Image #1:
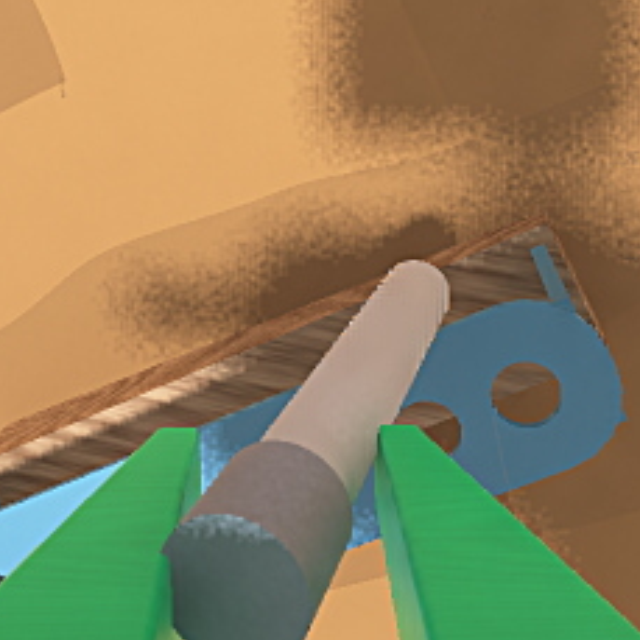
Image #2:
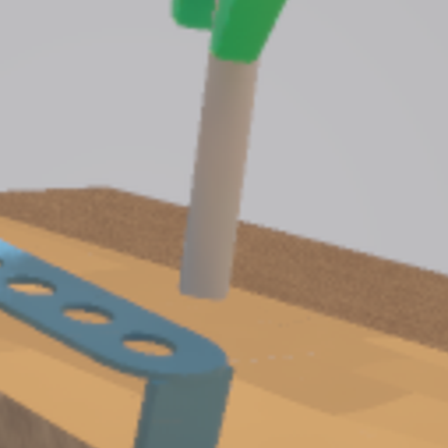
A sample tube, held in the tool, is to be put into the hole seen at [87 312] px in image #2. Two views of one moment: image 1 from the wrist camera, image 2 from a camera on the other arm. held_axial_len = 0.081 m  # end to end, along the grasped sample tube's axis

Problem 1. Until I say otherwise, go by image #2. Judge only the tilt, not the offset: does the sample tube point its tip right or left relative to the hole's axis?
right

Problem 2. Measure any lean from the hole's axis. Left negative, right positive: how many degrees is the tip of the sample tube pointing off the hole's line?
3°

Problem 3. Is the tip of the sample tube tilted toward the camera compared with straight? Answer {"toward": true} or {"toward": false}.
{"toward": true}

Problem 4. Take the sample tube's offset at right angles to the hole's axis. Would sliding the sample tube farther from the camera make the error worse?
Yes

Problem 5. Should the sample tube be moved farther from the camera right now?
No
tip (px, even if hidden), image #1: (417, 291)
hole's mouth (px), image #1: (427, 433)
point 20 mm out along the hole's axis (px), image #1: (426, 494)
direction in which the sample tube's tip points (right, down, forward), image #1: [0.32, -0.13, 0.94]
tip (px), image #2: (202, 295)
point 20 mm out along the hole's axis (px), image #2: (103, 219)
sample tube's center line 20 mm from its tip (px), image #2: (215, 202)
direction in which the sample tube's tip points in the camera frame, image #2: [-0.13, 0.98, 0.14]
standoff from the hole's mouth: 4.7 mm
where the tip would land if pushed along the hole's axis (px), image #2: (198, 316)
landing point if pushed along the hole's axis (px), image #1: (417, 283)

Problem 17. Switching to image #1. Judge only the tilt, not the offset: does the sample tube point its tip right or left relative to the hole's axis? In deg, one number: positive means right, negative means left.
9

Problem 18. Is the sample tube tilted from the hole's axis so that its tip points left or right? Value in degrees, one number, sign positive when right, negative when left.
9
